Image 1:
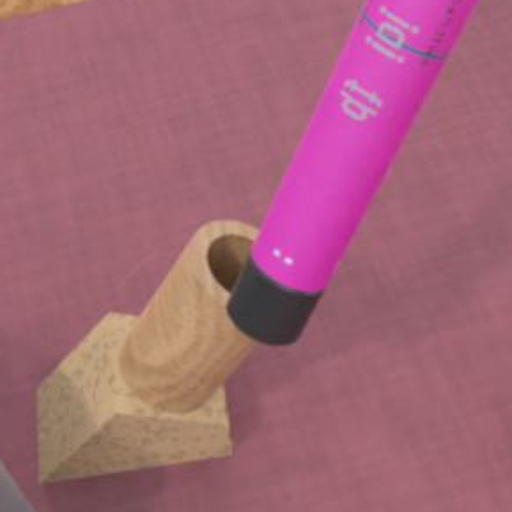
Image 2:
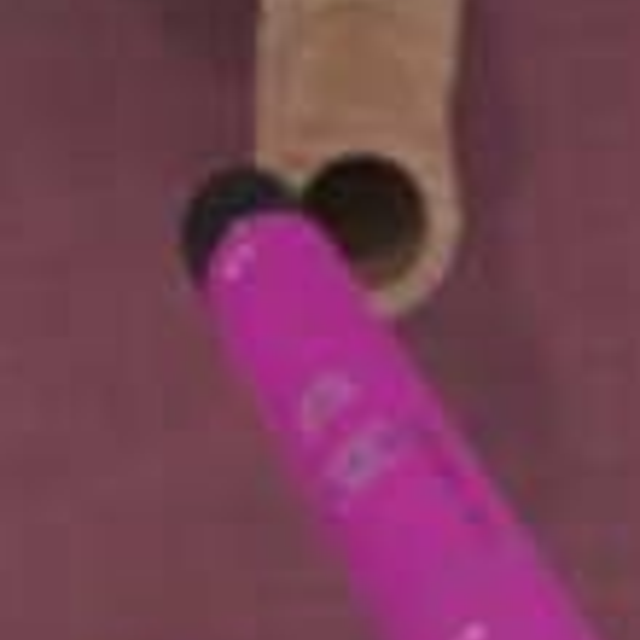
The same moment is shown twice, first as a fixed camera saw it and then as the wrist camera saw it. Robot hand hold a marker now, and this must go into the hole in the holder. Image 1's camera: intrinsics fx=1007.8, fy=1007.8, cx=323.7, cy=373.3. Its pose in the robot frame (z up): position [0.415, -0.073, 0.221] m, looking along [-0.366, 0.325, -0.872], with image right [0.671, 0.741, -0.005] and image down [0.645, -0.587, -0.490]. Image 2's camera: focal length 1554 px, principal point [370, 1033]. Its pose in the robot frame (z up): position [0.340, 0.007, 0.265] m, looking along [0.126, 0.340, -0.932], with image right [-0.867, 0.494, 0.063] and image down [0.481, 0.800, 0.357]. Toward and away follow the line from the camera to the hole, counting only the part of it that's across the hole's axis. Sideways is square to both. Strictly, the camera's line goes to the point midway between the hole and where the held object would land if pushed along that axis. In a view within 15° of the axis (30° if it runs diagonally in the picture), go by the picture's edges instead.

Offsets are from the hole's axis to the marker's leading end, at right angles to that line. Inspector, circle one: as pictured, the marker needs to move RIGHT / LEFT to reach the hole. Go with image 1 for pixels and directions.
Left
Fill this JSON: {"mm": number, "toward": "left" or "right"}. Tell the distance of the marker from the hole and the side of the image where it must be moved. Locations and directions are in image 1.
{"mm": 9.2, "toward": "left"}
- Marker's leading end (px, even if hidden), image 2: [241, 231]
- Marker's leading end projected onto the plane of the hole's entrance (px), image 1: [256, 328]
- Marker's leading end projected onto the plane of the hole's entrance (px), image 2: [241, 222]
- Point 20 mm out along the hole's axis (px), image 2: [365, 305]
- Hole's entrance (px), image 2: [361, 225]
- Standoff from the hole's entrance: 2.3 mm
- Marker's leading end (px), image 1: [262, 322]
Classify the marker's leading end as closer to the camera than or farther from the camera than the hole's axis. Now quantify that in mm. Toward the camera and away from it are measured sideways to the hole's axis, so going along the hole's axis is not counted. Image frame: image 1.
Closer, 10.9 mm
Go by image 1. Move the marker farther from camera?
Yes
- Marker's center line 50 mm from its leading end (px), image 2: [371, 449]
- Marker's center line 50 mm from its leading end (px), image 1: [376, 91]
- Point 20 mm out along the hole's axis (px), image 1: [291, 205]
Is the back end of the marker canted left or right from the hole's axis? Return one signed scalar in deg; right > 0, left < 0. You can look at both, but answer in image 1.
-11
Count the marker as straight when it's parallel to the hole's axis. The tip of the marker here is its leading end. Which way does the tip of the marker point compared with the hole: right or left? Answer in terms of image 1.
Right
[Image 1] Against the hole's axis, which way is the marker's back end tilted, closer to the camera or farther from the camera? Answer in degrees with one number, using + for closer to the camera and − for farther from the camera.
-12
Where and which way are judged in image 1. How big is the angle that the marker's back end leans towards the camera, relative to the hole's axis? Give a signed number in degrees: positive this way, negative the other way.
-12
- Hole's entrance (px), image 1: [244, 267]
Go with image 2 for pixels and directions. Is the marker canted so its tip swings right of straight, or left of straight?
Left
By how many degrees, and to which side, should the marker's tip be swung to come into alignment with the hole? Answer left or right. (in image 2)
16 degrees, right
